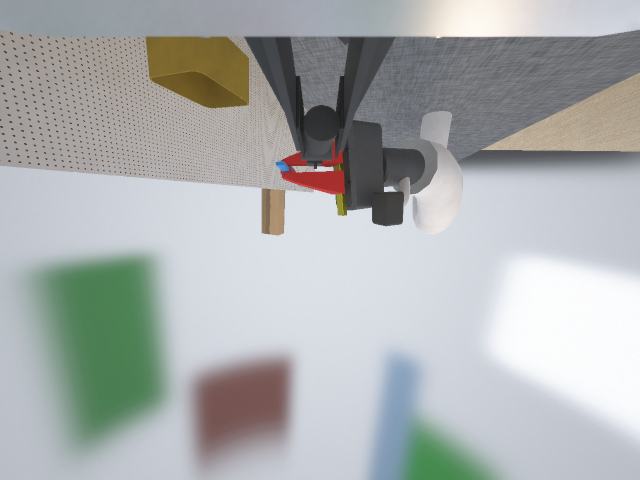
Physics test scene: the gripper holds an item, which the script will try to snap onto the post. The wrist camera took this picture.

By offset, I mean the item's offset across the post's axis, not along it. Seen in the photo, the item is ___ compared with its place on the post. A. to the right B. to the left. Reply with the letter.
A
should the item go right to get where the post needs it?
no
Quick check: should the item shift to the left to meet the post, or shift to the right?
It should shift to the left.
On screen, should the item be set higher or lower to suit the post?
lower
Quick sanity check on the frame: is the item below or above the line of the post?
Above
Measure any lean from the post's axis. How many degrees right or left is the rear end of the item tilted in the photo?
2.5° right.
